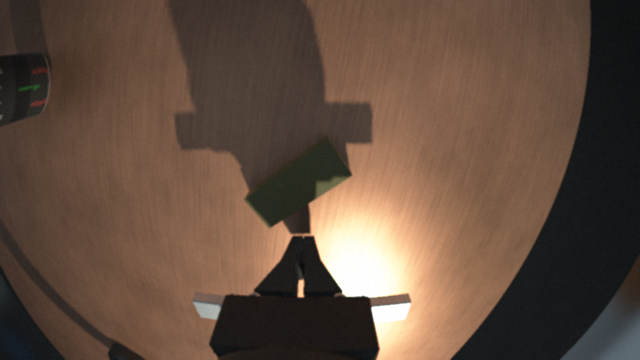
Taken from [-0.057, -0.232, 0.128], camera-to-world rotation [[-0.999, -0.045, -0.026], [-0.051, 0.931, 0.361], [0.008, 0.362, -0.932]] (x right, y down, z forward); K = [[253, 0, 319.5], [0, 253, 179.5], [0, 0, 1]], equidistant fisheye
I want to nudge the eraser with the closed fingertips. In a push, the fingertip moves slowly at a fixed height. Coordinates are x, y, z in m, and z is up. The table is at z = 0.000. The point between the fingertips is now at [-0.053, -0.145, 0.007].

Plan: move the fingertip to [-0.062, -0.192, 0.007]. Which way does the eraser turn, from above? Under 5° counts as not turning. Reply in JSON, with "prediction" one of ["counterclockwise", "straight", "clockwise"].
{"prediction": "counterclockwise"}

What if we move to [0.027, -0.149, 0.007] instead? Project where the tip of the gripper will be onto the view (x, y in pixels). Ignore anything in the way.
[177, 226]

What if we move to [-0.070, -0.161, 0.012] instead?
[334, 225]
